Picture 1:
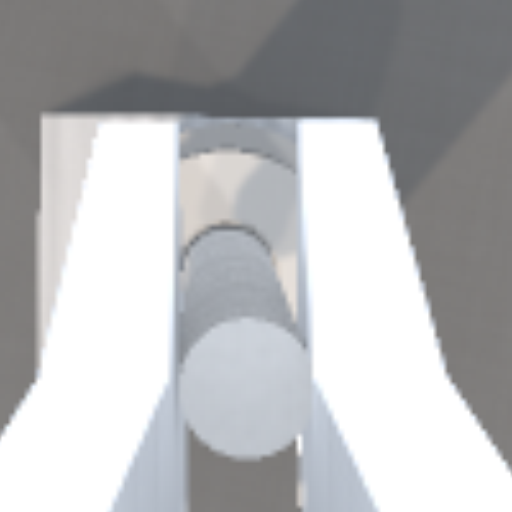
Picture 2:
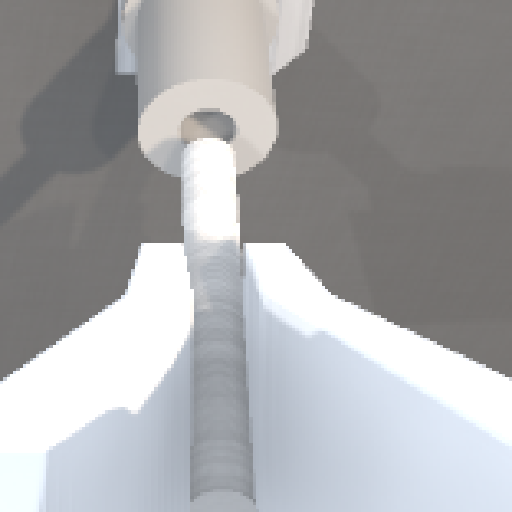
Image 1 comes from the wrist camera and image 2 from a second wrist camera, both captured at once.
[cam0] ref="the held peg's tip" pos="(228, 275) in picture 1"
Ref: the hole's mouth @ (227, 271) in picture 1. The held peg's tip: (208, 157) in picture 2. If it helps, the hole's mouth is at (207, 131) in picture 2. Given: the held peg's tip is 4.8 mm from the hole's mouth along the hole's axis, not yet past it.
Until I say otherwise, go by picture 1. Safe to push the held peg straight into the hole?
Yes. It's lined up and straight, so slide it straight in.
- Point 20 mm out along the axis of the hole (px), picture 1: (225, 294)
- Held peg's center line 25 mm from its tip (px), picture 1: (235, 317)
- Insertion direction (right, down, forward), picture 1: [0.03, 0.13, 0.99]
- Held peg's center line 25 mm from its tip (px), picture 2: (213, 303)
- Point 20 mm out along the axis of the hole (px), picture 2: (215, 244)
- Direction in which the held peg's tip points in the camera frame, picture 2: [0.02, -0.70, 0.72]
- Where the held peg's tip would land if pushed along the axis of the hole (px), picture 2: (206, 132)
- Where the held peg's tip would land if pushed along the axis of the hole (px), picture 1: (228, 270)

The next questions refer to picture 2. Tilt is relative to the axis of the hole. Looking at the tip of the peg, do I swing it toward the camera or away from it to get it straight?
Toward

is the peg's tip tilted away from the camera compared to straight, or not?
yes
